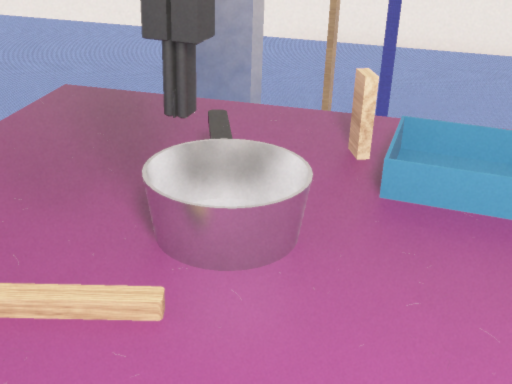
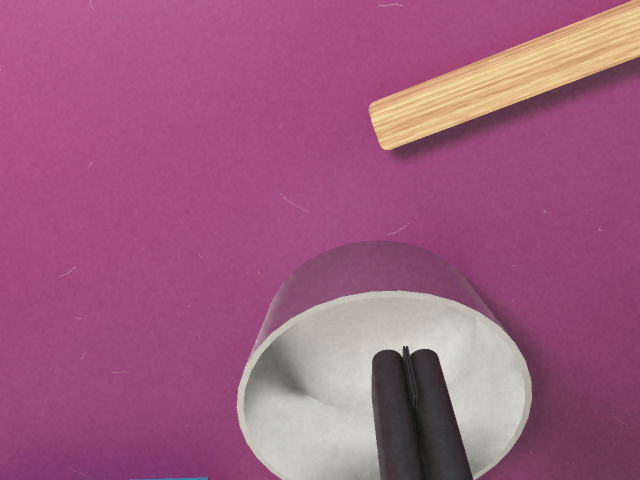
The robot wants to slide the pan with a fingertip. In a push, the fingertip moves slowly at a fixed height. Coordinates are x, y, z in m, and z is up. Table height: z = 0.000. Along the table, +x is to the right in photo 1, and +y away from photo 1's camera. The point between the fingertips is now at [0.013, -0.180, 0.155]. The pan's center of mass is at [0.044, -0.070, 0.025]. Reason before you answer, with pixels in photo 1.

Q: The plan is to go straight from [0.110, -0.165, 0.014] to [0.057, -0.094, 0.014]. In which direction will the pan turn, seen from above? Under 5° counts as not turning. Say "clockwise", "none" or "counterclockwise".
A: Center of mass: [227, 206]
Path: [301, 272] to [240, 229]
Looking along the push, its line passes 0.003 m left of the center of mass.
That leaves almost no lever to turn it.
Answer: none
